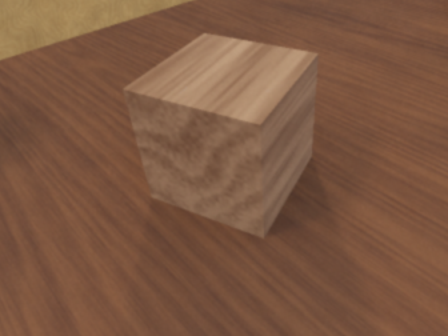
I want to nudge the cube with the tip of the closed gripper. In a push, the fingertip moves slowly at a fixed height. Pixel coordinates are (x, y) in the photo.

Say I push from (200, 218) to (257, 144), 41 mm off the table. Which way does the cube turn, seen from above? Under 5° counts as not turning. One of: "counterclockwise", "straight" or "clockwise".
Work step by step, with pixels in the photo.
In the photo, it goes mostly up.
The center of mass is at (231, 127). Projected to the push's height, it's at (230, 111).
The push's line passes right of the center of mass.
Pushing up, right of the center of mass, turns it counterclockwise.
Answer: counterclockwise
